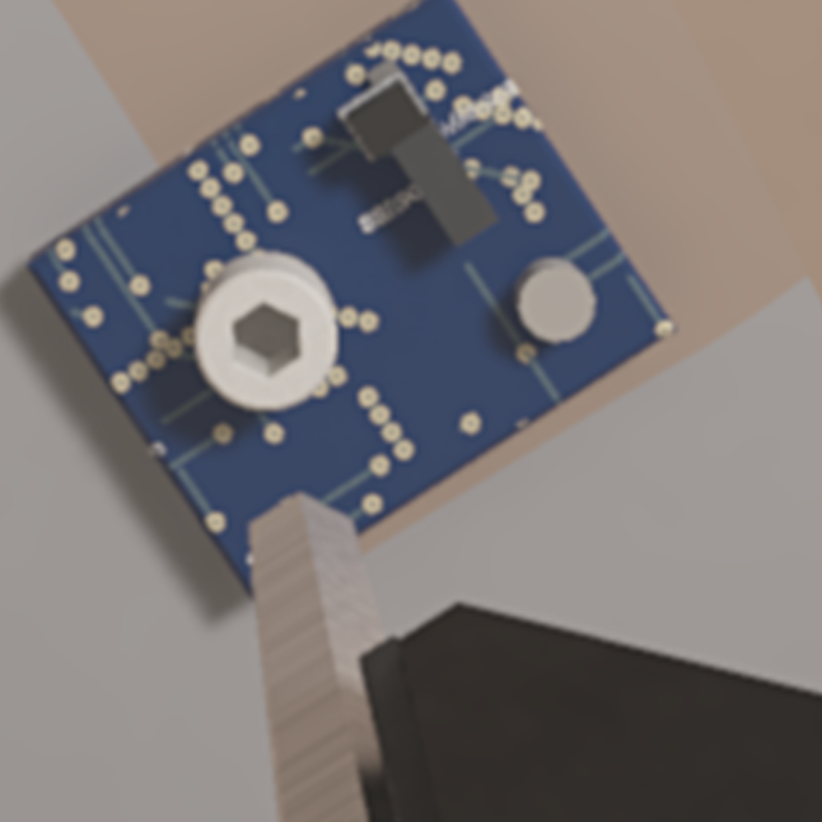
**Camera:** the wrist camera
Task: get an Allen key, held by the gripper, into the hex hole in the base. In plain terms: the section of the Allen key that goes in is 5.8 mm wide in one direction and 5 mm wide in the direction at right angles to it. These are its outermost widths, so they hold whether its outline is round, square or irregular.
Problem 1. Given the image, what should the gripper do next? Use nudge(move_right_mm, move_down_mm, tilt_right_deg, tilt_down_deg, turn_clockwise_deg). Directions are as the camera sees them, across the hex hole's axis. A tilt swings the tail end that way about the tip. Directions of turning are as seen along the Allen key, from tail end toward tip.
nudge(-1.6, 9.4, -2, 3, -2)
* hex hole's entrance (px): [265, 341]
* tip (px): [301, 549]
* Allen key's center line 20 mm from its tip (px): [326, 682]
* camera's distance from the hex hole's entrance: 20.4 cm
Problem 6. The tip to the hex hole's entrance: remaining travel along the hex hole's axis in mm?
Can't tell exactly from nearly end-on: about 70 to 91 mm. A look from the side would help.
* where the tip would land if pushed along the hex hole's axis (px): [285, 231]
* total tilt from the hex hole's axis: 4°
